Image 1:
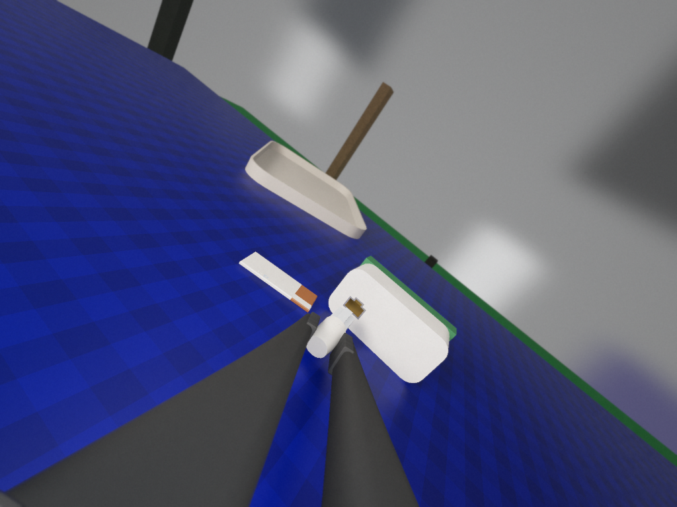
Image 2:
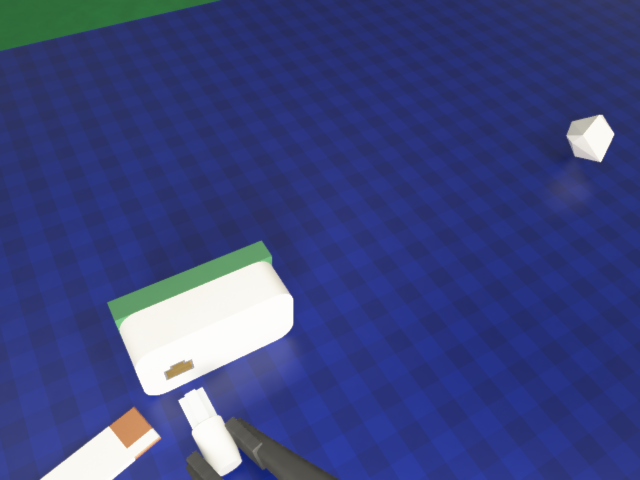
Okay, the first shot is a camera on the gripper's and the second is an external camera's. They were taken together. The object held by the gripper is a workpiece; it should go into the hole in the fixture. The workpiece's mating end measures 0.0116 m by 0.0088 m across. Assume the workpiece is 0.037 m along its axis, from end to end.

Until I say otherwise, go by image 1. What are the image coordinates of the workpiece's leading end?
(345, 315)
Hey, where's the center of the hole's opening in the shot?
(354, 307)
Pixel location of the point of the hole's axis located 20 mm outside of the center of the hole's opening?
(342, 317)
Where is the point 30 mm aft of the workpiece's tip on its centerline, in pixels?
(322, 340)
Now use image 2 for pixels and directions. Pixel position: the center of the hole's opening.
(179, 369)
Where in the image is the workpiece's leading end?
(191, 396)
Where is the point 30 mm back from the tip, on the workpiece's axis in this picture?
(221, 454)
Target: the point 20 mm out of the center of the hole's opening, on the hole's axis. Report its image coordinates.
(195, 405)
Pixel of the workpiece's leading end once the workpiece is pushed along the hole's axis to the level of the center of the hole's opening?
(179, 370)
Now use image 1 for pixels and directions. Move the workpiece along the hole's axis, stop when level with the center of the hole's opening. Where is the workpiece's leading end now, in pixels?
(353, 308)
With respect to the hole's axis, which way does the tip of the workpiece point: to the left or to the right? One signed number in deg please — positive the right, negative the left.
1
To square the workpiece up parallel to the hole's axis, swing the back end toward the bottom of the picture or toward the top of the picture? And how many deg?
Up, 6°
